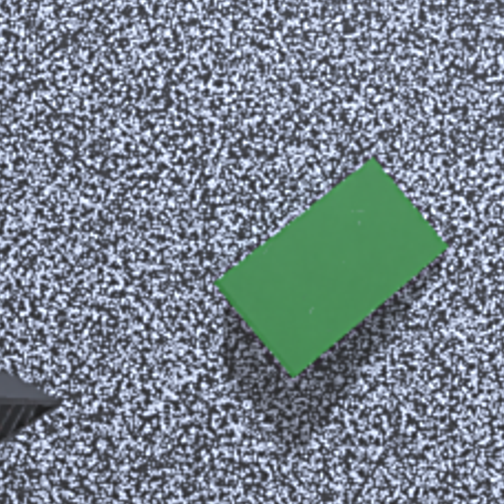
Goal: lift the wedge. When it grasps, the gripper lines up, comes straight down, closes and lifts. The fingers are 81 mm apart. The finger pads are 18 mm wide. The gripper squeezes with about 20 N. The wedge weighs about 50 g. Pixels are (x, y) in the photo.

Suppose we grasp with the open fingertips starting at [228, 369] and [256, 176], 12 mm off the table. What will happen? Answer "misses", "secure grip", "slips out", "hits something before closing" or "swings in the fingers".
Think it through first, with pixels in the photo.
Way in: clear.
The fingers overlap it by 12 mm from their tips.
They meet a corner or a slope.
That's too steep for friction to hold.
Answer: slips out
